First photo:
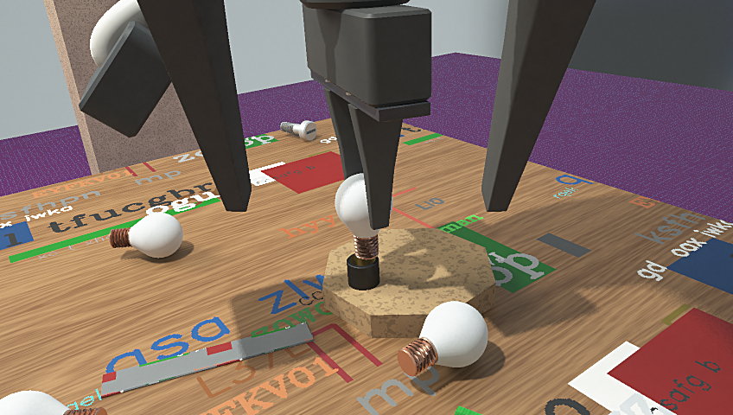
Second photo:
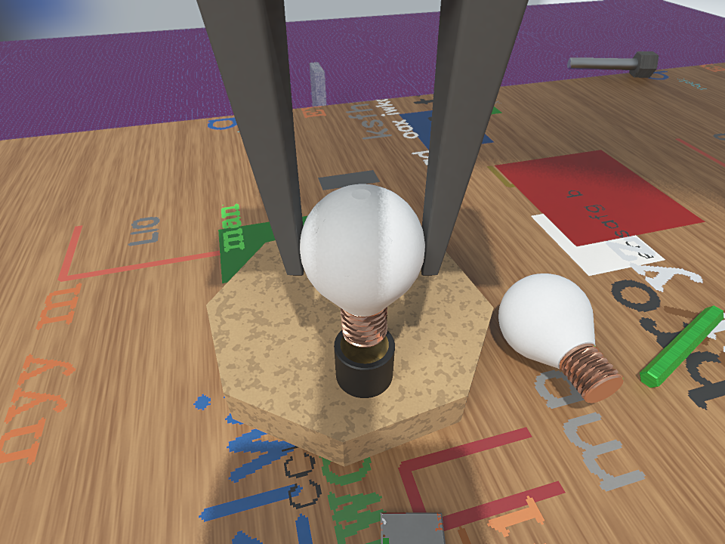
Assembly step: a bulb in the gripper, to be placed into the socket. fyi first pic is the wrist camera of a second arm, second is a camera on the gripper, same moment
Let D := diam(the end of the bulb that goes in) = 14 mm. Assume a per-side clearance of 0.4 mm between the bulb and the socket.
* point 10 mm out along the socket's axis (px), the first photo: (361, 244)
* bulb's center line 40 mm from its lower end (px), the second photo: (361, 223)
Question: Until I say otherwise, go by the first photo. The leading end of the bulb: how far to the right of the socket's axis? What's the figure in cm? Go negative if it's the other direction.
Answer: 0.27
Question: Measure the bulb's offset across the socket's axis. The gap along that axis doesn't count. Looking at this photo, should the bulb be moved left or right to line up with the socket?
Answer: It should be moved left.
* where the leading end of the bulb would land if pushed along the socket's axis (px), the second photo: (364, 336)
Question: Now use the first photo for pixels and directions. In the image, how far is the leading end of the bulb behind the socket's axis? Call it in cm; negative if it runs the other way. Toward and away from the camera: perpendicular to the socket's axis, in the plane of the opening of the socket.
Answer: 0.09
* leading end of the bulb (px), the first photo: (367, 254)
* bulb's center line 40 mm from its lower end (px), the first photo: (363, 189)
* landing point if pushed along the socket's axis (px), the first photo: (367, 258)
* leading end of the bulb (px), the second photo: (364, 331)
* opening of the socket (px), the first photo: (362, 259)
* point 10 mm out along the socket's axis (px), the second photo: (364, 321)
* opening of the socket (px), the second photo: (364, 343)
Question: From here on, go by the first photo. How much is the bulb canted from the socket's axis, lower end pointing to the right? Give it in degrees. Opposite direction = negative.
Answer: 0
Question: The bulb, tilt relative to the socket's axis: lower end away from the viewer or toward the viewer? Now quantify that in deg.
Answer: toward, 1°
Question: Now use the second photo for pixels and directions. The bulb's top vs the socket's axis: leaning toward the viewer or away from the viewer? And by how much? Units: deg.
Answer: 0°
